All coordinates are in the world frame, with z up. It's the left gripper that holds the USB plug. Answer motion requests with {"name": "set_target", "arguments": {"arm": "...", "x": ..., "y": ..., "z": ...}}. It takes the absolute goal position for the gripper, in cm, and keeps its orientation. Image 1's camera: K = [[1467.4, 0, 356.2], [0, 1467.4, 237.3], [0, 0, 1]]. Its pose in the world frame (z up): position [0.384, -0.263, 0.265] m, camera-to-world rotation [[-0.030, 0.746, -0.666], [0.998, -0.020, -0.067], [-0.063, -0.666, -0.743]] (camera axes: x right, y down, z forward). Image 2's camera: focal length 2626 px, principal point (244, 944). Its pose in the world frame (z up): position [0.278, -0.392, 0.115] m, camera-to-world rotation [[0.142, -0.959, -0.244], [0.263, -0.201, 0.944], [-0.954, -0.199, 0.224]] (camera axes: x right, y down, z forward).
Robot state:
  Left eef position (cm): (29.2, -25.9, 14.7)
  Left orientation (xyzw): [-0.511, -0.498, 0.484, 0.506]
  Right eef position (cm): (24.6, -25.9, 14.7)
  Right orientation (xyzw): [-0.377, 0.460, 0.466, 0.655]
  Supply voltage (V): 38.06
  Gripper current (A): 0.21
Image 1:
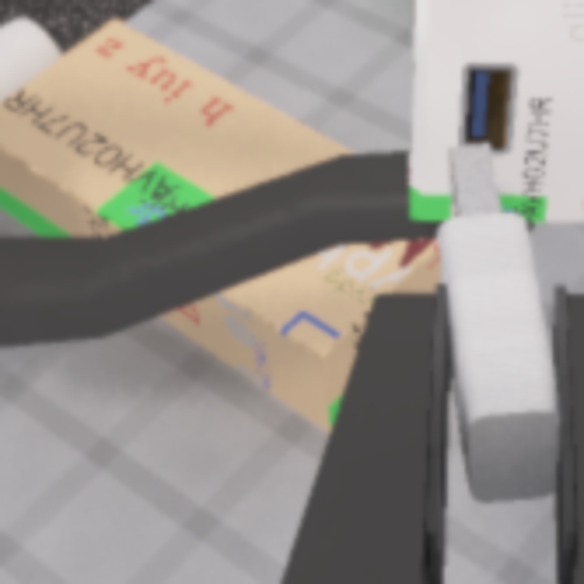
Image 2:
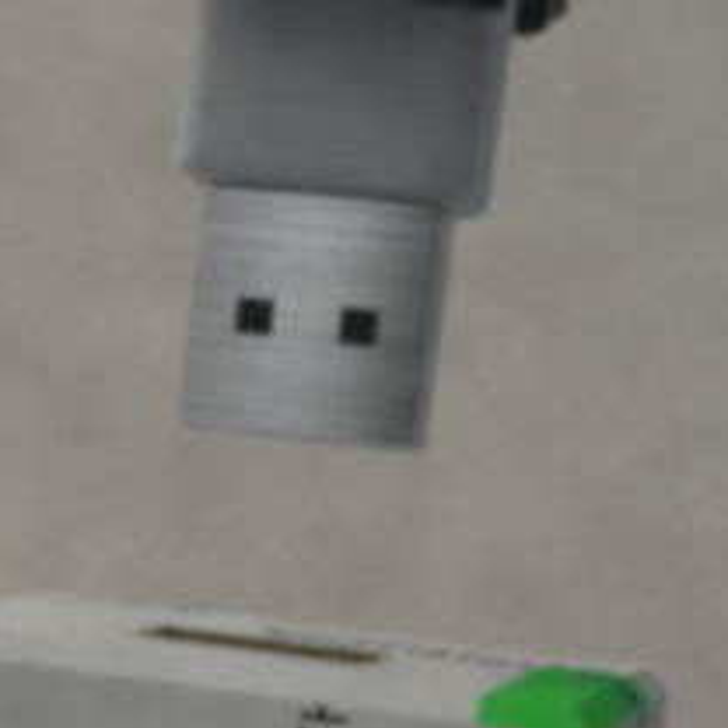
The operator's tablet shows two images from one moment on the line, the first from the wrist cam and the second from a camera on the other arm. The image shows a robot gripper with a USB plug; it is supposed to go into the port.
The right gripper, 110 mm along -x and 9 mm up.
{"name": "set_target", "arguments": {"arm": "right", "x": 13.6, "y": -25.9, "z": 15.6}}
